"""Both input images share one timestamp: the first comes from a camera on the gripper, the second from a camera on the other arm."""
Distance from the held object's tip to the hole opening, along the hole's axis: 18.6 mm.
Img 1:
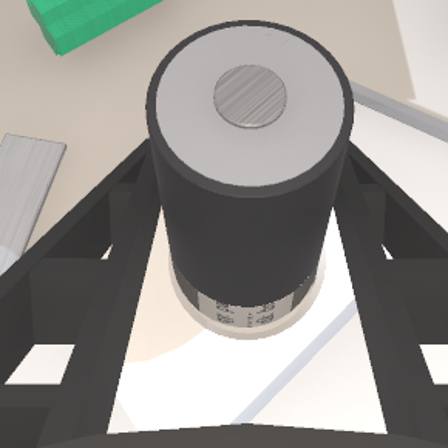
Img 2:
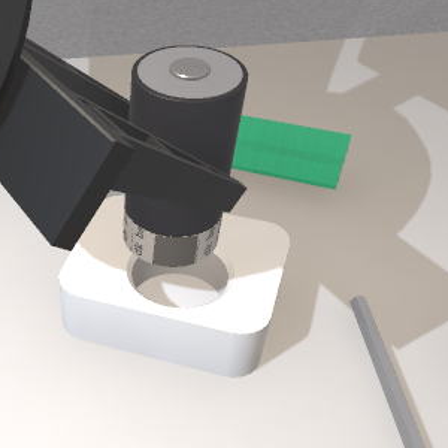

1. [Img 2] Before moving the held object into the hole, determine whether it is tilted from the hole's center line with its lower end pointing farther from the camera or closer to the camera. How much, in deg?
0.0 degrees

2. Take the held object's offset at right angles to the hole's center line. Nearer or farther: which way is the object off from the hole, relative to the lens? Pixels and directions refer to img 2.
Nearer

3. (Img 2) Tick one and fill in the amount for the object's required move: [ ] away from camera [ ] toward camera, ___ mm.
Away from camera, 3.1 mm

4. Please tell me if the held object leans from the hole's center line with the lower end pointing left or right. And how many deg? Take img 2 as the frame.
Left, 1.8 degrees

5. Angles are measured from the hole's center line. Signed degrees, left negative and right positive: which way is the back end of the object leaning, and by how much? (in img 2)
+1.8°

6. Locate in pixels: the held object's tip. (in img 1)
(245, 249)

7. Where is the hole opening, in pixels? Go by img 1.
(247, 253)

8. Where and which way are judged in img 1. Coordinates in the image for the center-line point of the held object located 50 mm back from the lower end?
(248, 134)

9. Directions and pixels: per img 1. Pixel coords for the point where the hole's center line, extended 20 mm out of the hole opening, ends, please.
(246, 222)

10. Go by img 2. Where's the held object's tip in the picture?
(169, 235)

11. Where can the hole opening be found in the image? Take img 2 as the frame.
(180, 269)

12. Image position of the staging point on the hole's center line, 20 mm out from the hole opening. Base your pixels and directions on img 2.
(184, 227)

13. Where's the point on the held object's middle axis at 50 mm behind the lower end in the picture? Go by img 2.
(185, 106)

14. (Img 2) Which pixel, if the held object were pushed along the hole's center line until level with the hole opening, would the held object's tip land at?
(166, 274)

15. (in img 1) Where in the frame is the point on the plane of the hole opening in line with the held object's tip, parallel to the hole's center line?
(245, 276)
